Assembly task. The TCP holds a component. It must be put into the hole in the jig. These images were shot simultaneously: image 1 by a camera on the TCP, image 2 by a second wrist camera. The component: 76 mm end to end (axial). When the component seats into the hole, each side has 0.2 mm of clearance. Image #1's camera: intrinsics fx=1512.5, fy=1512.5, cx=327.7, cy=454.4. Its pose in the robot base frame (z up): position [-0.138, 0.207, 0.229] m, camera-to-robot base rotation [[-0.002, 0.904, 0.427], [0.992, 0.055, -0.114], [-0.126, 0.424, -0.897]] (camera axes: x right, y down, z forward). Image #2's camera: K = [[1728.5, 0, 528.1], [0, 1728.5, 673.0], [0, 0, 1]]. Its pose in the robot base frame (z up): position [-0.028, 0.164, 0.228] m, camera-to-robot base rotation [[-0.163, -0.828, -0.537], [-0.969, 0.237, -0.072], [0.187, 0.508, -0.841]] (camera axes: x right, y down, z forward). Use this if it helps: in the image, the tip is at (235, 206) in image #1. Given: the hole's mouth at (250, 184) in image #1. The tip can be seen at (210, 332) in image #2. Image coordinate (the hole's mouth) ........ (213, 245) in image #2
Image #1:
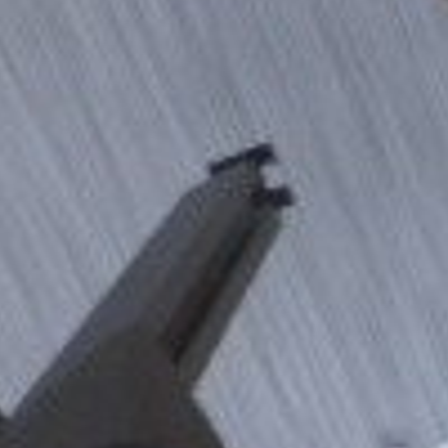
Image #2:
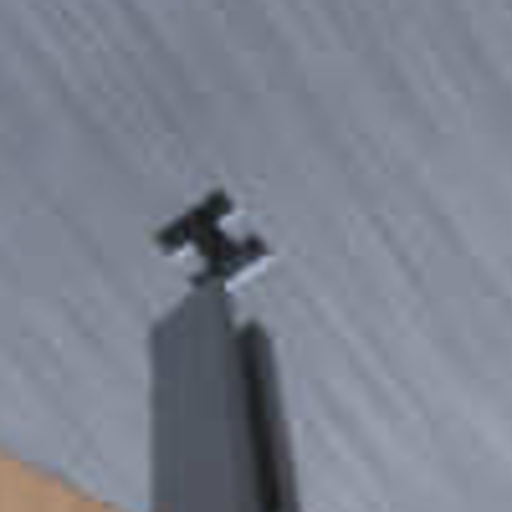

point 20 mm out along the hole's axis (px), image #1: (221, 229)
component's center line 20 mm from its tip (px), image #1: (201, 258)
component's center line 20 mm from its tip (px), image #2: (217, 407)
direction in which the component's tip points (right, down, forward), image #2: [-0.19, -0.51, 0.84]
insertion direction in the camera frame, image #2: [-0.19, -0.51, 0.84]
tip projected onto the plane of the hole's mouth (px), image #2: (205, 272)
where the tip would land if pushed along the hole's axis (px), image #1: (262, 165)
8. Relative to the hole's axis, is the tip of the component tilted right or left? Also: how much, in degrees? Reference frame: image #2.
0°
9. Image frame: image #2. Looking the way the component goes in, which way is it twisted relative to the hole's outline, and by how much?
Counterclockwise, 6°
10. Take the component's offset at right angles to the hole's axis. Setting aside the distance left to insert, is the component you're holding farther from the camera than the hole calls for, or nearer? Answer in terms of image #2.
Farther
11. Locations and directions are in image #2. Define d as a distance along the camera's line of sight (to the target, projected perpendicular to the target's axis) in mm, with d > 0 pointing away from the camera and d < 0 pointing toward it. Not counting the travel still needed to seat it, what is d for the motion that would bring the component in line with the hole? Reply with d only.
-3
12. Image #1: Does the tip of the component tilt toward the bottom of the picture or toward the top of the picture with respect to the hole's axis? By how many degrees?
0°
